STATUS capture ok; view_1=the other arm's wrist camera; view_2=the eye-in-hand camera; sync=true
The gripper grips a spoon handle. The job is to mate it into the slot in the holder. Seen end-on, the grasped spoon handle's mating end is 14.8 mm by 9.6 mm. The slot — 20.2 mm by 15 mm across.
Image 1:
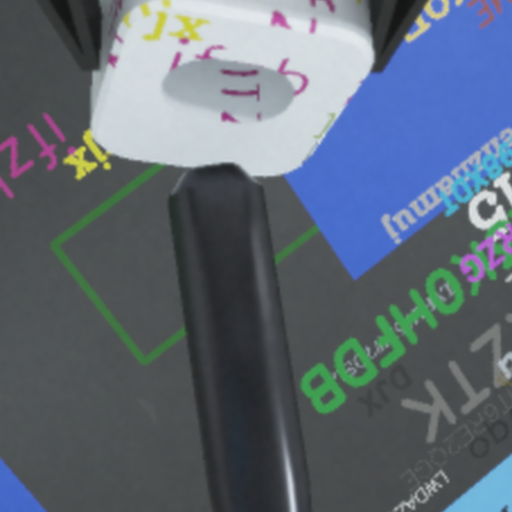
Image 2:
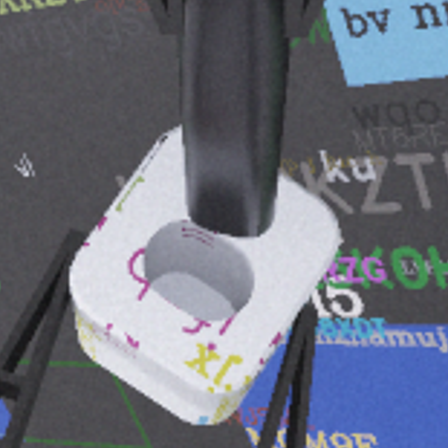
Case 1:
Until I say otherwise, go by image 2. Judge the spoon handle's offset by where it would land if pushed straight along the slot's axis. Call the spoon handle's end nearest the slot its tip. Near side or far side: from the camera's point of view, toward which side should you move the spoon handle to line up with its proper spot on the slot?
Near side

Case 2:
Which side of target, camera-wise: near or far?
Far.

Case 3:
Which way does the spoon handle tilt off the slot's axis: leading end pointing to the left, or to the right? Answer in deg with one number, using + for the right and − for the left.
7

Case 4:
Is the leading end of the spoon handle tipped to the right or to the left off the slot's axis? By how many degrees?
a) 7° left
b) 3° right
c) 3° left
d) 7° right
d

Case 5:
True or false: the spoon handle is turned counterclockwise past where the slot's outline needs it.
True

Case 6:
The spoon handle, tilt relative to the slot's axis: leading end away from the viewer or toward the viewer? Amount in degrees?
Toward, 9°

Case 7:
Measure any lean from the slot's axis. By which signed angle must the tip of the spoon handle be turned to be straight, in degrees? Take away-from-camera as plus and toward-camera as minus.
+9°

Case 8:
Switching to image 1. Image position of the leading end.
[211, 171]

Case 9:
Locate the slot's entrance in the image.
[228, 92]

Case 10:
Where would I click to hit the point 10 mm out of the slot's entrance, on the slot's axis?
[229, 151]

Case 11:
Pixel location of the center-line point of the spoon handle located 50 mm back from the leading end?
[260, 495]

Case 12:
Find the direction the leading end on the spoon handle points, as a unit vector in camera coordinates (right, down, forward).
[-0.15, -0.97, 0.17]

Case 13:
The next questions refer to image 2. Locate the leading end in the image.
[230, 220]

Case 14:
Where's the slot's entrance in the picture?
[198, 270]

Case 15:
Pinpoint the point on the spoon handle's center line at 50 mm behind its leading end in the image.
[234, 36]

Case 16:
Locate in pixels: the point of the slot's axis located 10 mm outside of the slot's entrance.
[202, 254]

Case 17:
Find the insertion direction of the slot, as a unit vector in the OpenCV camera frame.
[-0.09, 0.15, 0.98]

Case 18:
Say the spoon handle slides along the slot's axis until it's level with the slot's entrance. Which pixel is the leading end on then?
[226, 236]

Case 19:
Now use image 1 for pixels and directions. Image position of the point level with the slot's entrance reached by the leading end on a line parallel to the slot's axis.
[211, 120]
